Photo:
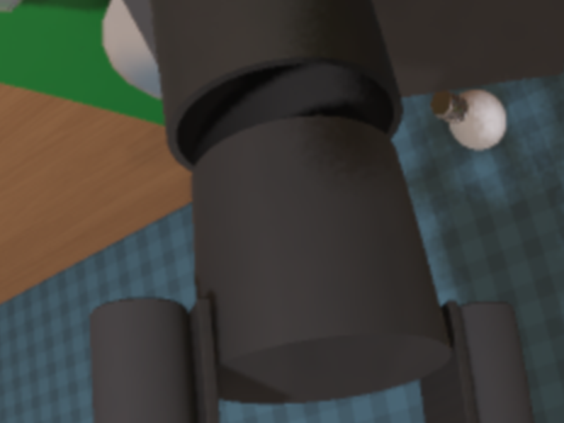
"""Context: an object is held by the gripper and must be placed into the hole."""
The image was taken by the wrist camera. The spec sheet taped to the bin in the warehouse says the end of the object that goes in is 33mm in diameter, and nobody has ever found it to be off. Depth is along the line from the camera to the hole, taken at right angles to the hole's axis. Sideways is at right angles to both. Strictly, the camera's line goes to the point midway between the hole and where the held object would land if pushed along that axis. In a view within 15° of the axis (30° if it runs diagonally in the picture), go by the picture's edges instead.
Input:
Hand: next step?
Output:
It's lined up and straight, so push it straight in.
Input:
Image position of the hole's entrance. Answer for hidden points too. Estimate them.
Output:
(286, 130)
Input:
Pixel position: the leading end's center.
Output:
(295, 174)
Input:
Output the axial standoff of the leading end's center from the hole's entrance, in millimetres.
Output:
7.5 mm
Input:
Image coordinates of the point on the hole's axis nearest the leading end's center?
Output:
(294, 173)
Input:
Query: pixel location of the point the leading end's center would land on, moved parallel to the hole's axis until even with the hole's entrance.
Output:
(287, 131)
